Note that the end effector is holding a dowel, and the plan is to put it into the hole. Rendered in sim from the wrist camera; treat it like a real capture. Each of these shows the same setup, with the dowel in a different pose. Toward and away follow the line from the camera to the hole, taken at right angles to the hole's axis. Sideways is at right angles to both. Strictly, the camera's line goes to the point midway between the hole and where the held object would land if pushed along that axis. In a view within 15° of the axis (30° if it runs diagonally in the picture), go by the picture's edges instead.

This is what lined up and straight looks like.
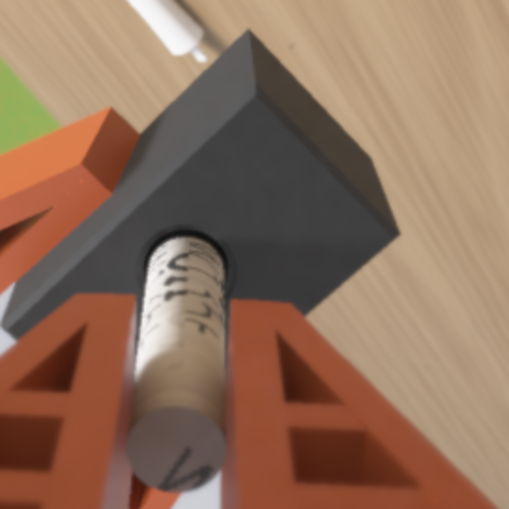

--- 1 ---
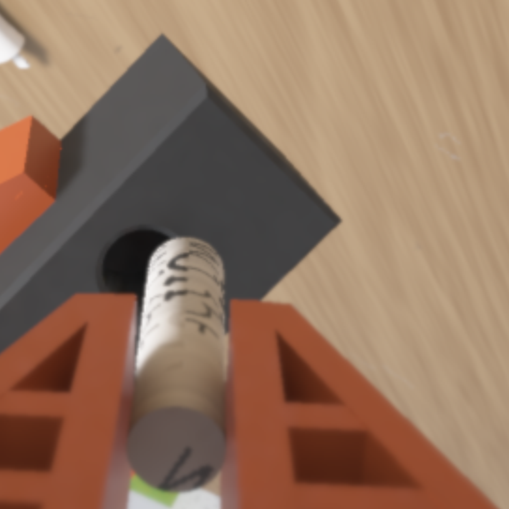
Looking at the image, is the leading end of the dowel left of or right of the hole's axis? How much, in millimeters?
right, 3.8 mm
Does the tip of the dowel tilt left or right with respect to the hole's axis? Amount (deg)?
right, 11°
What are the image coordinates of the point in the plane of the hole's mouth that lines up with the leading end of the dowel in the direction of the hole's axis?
[177, 256]
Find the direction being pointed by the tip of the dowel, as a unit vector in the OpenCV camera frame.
[0.01, -0.43, 0.90]
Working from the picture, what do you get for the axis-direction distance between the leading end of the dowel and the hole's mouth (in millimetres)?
4.8 mm

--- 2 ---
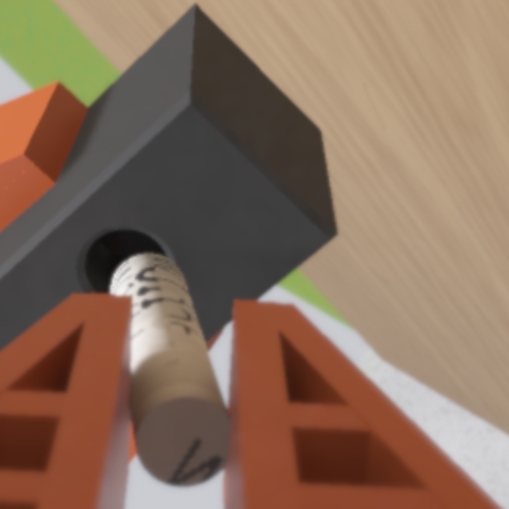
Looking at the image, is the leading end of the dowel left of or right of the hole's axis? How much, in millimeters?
right, 2.5 mm
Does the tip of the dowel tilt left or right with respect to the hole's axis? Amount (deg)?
left, 6°
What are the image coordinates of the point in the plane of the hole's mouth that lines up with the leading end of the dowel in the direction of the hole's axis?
[149, 278]
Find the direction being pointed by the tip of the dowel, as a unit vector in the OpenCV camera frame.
[-0.11, -0.37, 0.92]
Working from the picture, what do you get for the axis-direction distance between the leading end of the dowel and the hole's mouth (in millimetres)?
2.1 mm

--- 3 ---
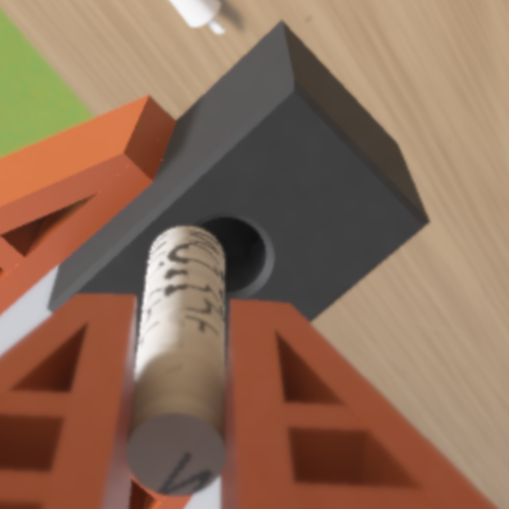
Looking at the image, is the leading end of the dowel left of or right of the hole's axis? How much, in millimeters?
left, 4.0 mm
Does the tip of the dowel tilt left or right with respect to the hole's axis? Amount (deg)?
0°
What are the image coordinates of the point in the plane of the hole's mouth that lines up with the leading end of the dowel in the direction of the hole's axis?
[188, 235]
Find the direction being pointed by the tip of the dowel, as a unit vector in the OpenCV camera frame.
[0.02, -0.47, 0.88]
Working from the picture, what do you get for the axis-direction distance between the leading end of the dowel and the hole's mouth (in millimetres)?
7.0 mm

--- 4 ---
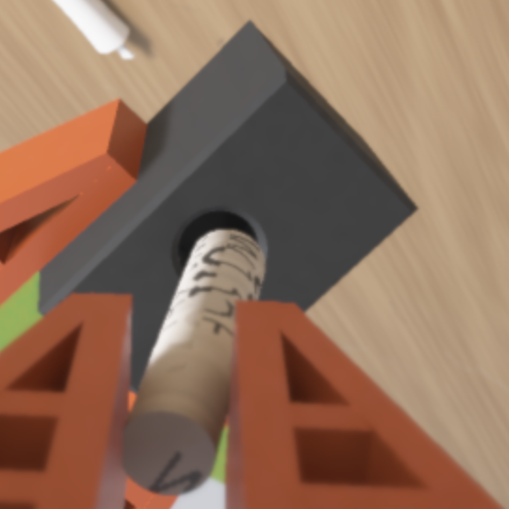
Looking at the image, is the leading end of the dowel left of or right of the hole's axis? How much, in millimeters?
right, 0.4 mm
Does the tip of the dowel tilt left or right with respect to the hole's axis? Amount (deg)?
right, 14°
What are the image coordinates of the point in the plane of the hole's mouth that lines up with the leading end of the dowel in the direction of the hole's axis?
[219, 239]
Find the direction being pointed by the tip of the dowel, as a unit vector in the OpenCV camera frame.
[0.15, -0.46, 0.88]
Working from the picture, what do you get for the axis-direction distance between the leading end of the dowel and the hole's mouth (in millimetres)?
7.4 mm

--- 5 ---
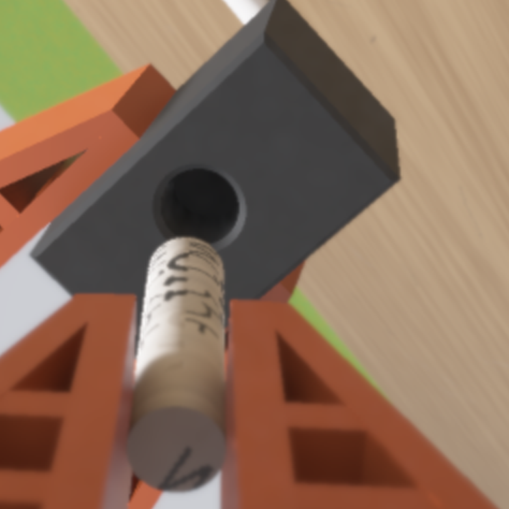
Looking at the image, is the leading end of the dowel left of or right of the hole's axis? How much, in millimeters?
right, 1.0 mm
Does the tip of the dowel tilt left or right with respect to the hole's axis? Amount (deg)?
left, 6°
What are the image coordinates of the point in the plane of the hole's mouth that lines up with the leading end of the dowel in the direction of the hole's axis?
[200, 233]
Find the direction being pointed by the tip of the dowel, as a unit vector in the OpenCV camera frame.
[0.01, -0.43, 0.90]
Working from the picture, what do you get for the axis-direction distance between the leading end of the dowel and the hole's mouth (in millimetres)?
12.2 mm

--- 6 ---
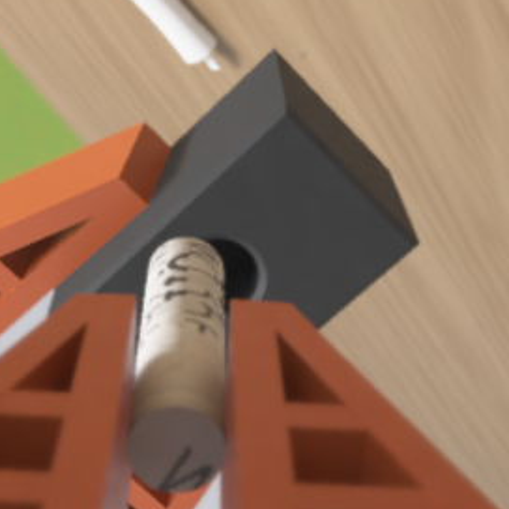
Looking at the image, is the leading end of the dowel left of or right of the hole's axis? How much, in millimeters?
left, 3.4 mm
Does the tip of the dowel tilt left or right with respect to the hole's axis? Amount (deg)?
0°
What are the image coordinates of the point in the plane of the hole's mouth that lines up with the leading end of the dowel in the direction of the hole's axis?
[187, 244]
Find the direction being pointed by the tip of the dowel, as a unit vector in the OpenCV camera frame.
[0.01, -0.43, 0.90]
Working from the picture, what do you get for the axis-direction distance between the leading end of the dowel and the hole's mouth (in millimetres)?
8.1 mm

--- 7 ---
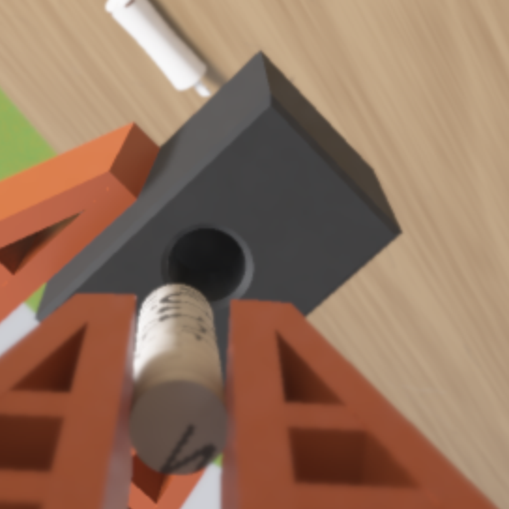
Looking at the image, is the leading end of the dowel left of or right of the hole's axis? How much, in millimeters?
left, 3.1 mm
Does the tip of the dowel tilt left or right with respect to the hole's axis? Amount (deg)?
left, 1°
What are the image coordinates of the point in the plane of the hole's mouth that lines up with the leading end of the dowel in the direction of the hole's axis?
[178, 280]
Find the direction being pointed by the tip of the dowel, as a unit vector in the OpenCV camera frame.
[-0.02, -0.25, 0.97]
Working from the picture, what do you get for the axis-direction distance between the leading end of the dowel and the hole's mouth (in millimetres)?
12.1 mm
